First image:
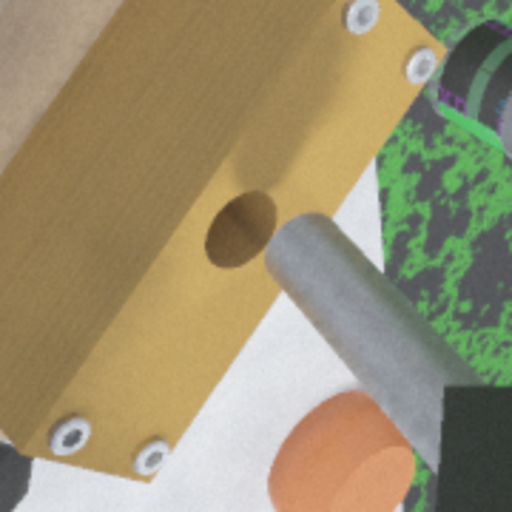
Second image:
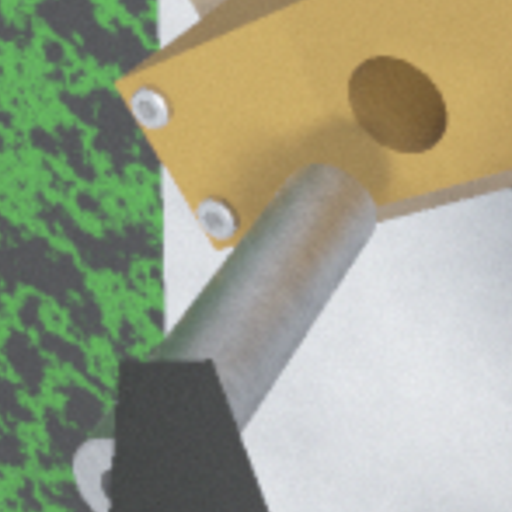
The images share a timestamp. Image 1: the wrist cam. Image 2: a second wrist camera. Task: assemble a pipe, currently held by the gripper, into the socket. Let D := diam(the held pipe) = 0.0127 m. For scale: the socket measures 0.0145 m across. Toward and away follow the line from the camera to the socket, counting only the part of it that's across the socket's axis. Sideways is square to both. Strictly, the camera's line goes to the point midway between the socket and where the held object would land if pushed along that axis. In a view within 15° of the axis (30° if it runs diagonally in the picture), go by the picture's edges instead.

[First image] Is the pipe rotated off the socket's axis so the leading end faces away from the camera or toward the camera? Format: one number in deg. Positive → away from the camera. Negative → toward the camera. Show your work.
If it were straight, the pipe would be seen about 51° from end-on
It's seen about 49° from end-on
Its rear end leans 51 - 49 = 2° toward the camera, so its leading end points away from the camera
Final answer: +2

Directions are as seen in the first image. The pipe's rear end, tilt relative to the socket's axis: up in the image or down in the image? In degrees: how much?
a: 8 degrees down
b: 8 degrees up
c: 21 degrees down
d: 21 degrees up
a

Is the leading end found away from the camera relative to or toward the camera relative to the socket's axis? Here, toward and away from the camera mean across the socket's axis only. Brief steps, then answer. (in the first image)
The first image: leading end at [300, 246], socket at [242, 230]
The second image: leading end at [329, 207], socket at [396, 105]
Let g be the gap along the axis, d the offset away from the first image's camera, and s the offset downward in the first image
s ≈ -3.7 mm
In the first image it looks 8.5 mm out along the axis: 0.75 g + 0.66 d + 0.01 s = 8.5
In the second image it looks 15.1 mm out along the axis: 0.65 g - 0.33 d - 0.68 s = 15.1
Solving: g = 16.4 mm, d = -5.7 mm
Final answer: toward
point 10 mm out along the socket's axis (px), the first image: [278, 260]
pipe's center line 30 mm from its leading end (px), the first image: [410, 370]
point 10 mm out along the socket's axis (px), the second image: [359, 141]
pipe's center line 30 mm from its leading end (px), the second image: [228, 348]
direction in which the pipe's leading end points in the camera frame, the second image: [0.51, -0.44, 0.74]
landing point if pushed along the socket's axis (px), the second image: [390, 146]
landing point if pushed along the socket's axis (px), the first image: [238, 198]
